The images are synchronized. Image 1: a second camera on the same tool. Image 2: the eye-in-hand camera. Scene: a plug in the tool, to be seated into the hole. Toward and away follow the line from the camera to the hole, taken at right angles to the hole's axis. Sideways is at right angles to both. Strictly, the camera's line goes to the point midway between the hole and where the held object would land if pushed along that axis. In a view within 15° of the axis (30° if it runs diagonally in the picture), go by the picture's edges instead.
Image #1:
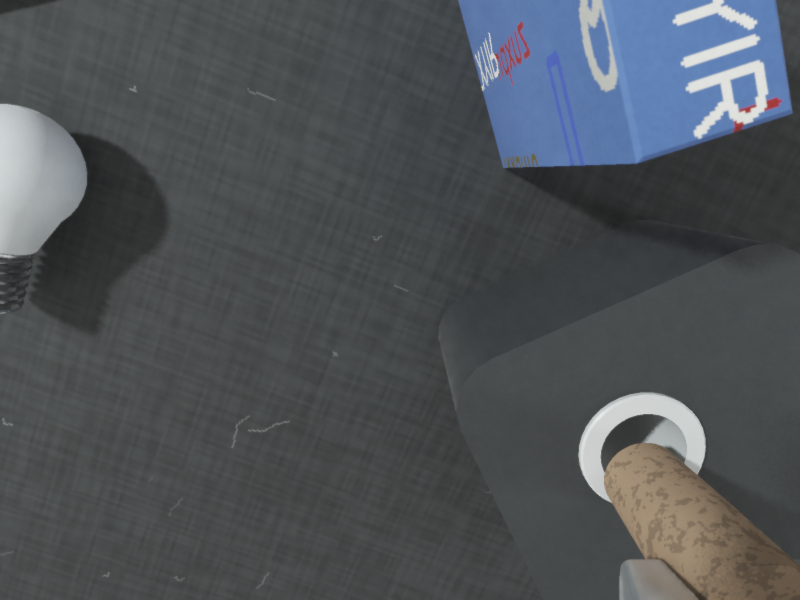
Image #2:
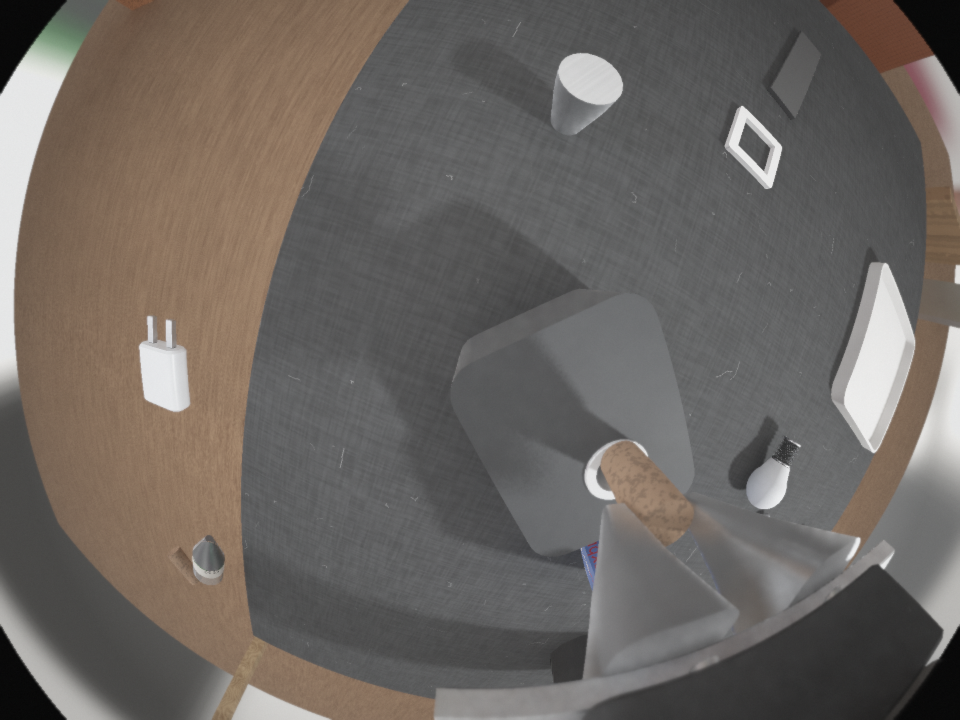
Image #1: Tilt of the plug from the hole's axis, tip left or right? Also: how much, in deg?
1 degree left
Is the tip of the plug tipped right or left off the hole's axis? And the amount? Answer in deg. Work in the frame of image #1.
1 degree left
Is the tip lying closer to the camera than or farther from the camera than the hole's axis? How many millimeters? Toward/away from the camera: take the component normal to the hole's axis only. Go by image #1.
4.1 mm farther
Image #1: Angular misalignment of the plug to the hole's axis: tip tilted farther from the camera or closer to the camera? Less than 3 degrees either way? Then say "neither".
neither
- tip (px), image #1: (642, 478)
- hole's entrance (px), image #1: (643, 453)
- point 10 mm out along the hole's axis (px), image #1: (667, 481)
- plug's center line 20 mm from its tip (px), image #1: (695, 541)
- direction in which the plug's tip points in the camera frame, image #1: [-0.01, -0.21, 0.98]
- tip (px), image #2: (620, 459)
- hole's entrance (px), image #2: (618, 472)
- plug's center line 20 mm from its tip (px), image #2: (642, 491)
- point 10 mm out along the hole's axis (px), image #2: (628, 486)
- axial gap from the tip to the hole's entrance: 0.3 mm
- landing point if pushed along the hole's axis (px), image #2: (620, 459)
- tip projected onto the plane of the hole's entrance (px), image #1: (641, 477)
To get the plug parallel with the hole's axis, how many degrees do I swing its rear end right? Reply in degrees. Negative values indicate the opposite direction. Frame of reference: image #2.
1
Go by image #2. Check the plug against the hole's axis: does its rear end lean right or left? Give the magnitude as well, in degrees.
1 degree left
